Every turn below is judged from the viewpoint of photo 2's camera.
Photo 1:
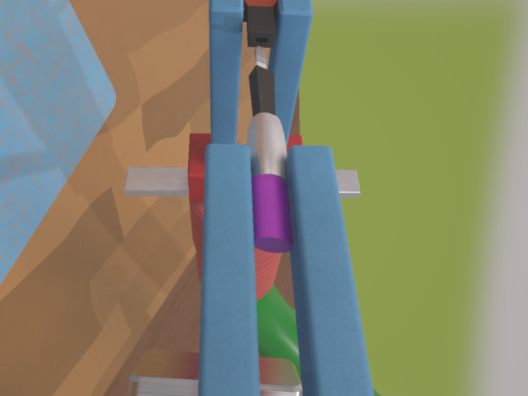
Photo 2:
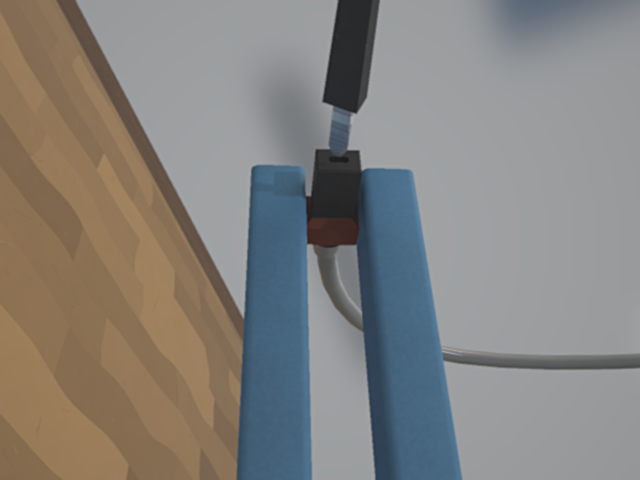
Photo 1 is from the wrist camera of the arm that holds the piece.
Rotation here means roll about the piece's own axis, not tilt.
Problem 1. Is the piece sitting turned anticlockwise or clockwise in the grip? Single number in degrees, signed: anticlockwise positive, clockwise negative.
-26

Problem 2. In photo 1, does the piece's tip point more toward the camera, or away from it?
away
